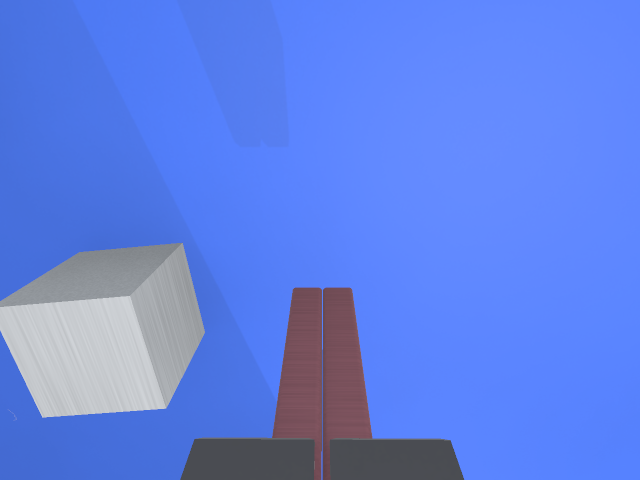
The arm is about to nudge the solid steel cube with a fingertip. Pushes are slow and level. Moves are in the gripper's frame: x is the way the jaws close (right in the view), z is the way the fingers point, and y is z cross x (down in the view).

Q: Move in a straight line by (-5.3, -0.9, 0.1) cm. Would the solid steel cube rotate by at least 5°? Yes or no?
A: Yes
